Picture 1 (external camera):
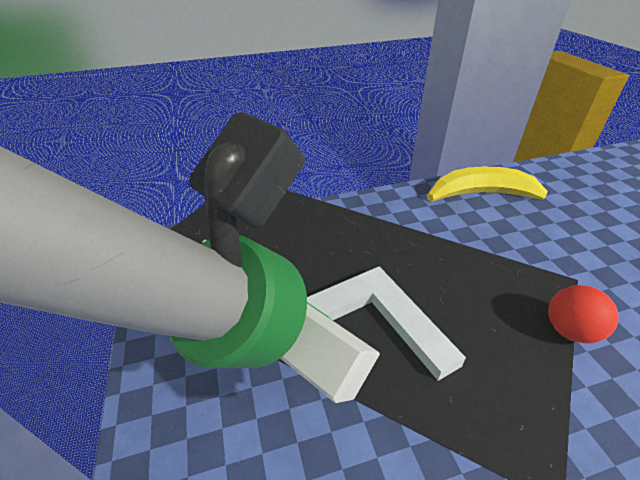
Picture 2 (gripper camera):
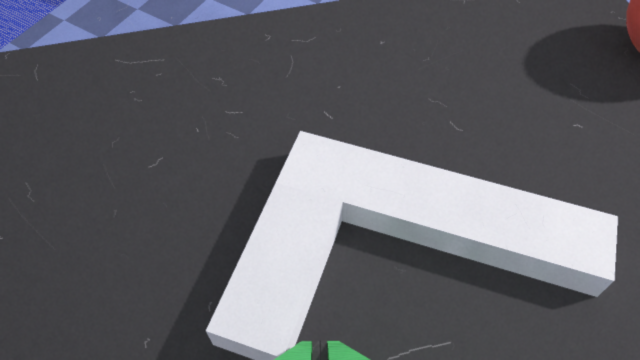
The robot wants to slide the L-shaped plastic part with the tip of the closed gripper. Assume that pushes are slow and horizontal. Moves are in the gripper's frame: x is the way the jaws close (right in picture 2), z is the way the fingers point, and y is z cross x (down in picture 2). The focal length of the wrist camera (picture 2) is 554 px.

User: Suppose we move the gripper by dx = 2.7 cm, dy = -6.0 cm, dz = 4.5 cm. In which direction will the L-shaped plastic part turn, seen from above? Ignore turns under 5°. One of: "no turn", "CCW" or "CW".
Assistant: CW

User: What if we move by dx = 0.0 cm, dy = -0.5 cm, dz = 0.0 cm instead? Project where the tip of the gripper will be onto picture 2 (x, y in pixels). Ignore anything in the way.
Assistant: [319, 339]
